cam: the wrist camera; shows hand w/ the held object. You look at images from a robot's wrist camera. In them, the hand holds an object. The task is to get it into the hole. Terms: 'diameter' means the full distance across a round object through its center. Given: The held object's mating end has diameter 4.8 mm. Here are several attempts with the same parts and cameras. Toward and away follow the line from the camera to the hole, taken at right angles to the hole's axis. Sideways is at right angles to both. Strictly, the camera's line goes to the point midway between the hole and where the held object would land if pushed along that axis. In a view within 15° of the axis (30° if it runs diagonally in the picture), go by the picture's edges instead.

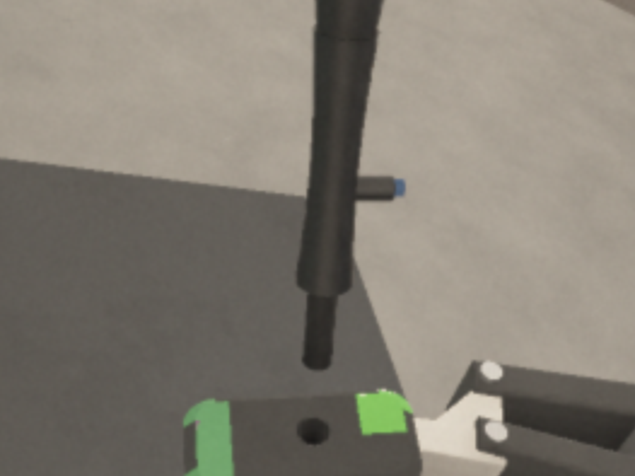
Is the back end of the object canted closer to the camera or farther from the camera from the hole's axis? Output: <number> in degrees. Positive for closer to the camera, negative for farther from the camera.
-17.6
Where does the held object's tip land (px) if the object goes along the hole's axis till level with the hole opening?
[312, 408]
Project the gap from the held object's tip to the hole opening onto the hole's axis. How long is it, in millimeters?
13 mm

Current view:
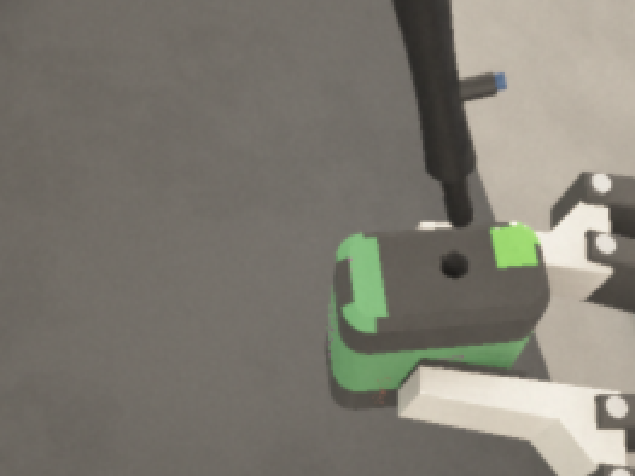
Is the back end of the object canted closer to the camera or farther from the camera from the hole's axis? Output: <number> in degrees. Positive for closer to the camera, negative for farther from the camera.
-5.8
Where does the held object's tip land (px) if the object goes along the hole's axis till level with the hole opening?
[453, 239]
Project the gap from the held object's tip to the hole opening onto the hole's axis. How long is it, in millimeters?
9 mm

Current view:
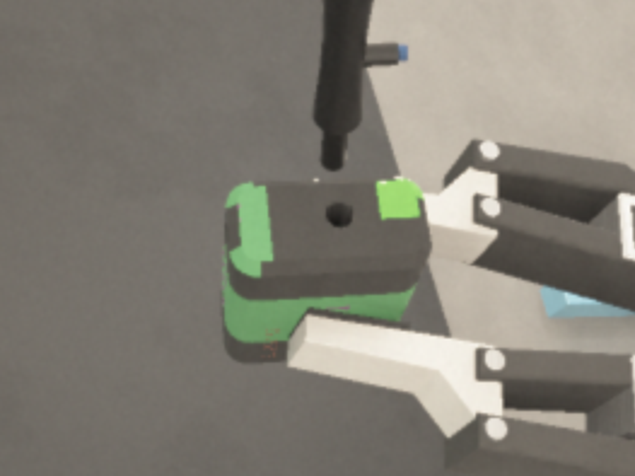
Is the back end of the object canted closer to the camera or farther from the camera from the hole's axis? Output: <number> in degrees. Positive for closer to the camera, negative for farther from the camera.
-0.7
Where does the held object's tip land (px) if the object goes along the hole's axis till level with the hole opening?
[327, 183]
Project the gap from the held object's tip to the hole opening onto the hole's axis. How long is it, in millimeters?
9 mm

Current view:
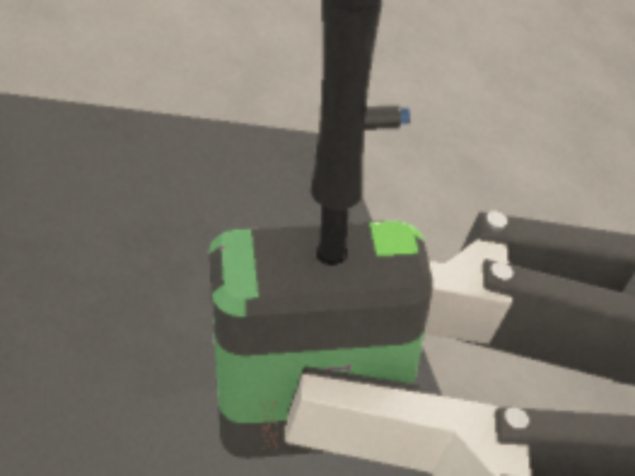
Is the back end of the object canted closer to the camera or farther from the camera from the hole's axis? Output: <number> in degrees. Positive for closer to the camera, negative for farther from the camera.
0.0
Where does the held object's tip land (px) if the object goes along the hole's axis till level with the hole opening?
[332, 251]
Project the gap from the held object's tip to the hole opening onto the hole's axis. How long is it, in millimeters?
0 mm

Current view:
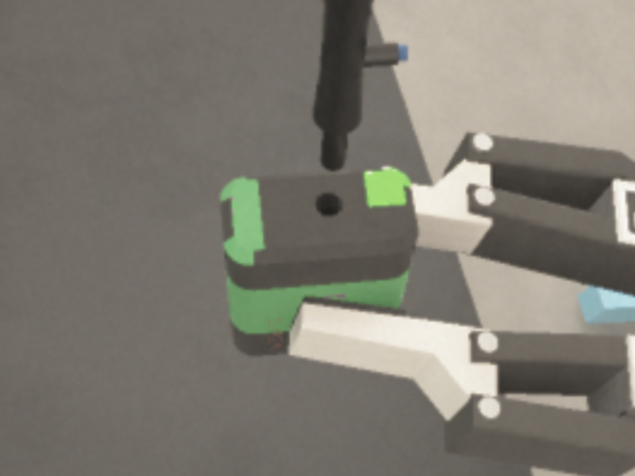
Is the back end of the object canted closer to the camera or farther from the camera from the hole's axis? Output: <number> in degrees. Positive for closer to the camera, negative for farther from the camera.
0.0
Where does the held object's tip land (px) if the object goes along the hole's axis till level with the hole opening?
[328, 204]
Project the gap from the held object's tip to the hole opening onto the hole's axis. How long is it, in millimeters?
16 mm

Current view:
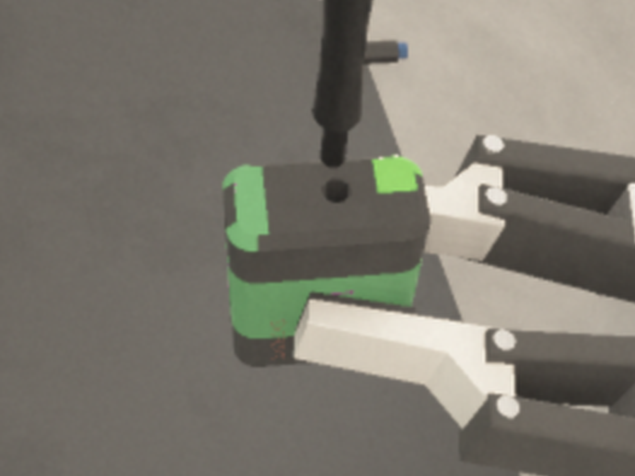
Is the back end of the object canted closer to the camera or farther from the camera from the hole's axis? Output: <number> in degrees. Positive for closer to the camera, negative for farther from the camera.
+5.9
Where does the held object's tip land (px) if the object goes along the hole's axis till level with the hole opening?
[330, 178]
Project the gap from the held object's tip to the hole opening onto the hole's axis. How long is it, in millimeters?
7 mm
